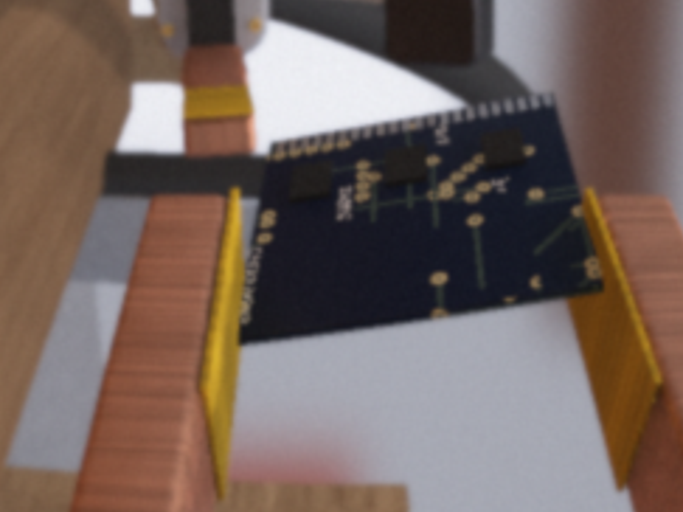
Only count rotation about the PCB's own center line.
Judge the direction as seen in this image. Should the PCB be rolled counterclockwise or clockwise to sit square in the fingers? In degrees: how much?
14° clockwise
